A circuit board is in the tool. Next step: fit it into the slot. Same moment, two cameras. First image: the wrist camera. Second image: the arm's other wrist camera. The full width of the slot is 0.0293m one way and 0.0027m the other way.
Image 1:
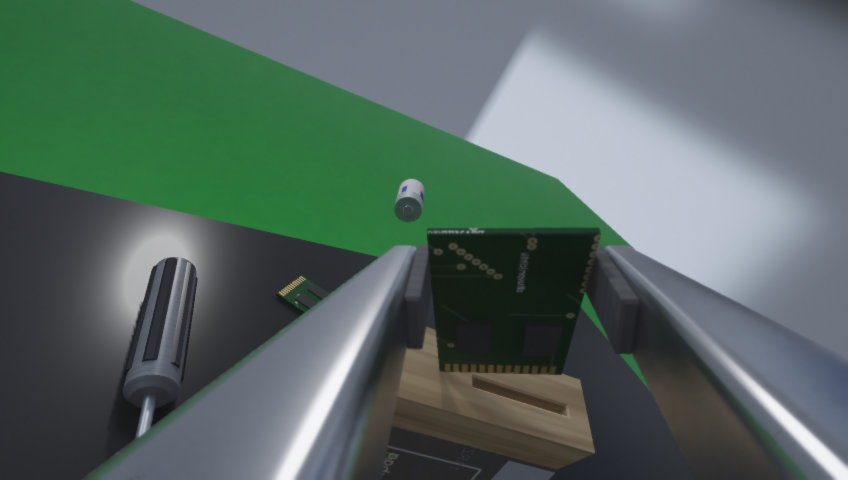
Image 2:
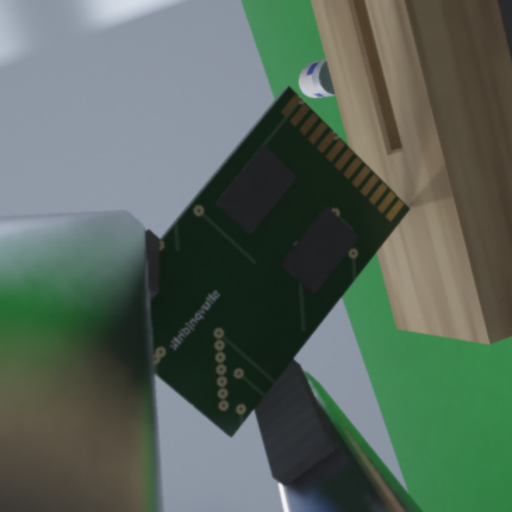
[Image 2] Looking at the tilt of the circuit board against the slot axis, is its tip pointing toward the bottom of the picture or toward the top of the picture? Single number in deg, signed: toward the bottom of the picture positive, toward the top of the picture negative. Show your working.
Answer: Tip at [348, 149]
30 mm back along its center line: [231, 295]
If it were straight, that would be at [173, 202]
The difference has a component of 104.8 px toward the bottom of the picture
At about 6.52 px/mm, that's 104.8 / 6.52 = 16.1 mm
Its rear end leans asin(16.1 / 30) = 32° that way, so its tip points toward the top of the picture
Final answer: -32

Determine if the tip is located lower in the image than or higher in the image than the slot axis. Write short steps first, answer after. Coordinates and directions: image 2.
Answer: Tip at [348, 149], slot at [371, 59]
Gap along the axis ≈ 7.6 mm
Pushed straight in, it lands at [390, 136]
Its miss has a component of 79.7 px toward the bottom of the picture
Scale that way ≈ 6.43 px/mm
Offset = 79.7 / 6.43 = 12.4 mm
Final answer: Lower

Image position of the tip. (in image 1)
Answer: [499, 370]

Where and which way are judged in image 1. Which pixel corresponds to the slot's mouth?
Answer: [522, 396]

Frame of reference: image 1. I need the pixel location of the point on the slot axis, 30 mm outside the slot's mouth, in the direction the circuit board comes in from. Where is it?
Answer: [608, 342]

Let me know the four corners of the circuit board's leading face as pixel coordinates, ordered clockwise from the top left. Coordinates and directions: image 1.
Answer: [439, 365], [560, 369], [561, 375], [439, 372]

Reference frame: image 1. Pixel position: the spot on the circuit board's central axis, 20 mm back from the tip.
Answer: [503, 322]

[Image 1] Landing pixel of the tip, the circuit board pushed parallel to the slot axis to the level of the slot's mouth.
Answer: [481, 383]
